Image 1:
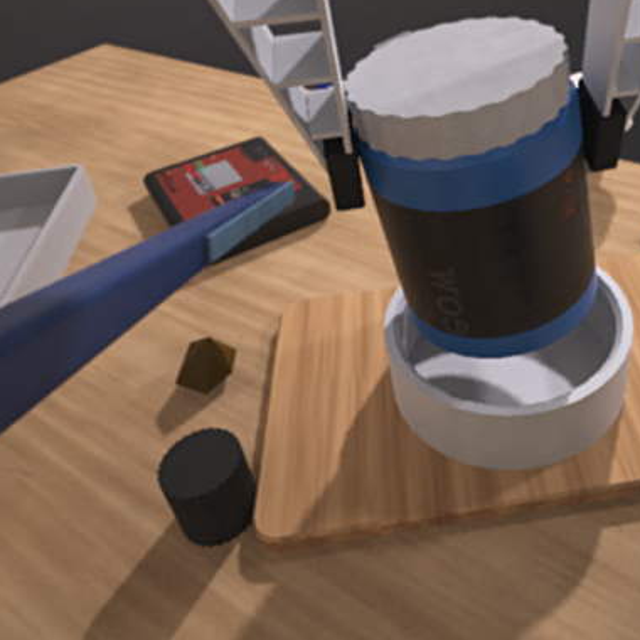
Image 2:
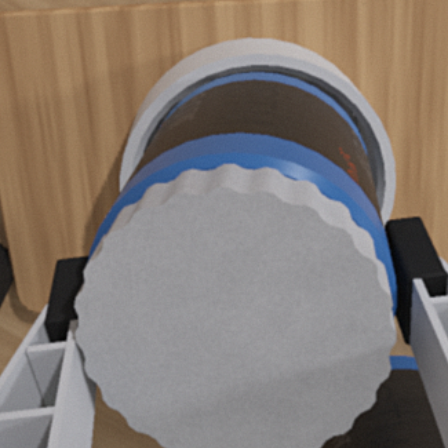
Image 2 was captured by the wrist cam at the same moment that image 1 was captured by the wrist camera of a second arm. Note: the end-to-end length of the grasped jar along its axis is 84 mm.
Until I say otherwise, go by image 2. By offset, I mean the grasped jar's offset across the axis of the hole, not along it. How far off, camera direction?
6.1 mm too close to the camera.
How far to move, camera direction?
6.1 mm away from the camera.
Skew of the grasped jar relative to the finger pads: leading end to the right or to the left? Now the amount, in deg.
right, 8°
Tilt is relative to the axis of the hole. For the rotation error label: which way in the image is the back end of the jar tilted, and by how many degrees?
Left, 7°
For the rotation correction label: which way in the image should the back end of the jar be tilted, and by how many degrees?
Right, 7°
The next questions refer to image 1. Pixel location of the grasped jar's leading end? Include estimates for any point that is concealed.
[502, 290]
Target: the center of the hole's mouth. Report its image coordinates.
[506, 314]
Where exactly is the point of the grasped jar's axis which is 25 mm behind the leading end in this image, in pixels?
[490, 232]
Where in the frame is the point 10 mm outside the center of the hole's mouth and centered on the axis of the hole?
[506, 292]
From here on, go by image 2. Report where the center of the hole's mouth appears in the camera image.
[258, 192]
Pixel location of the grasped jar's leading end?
[258, 179]
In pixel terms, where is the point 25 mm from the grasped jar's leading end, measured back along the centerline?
[252, 213]
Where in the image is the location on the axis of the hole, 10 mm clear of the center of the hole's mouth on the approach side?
[261, 204]
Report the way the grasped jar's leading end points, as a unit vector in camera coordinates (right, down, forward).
[0.08, -0.39, 0.92]
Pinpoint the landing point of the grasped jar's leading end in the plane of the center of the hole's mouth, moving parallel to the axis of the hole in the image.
[256, 173]
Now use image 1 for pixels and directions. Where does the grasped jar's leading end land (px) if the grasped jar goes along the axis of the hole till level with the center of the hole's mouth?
[502, 302]
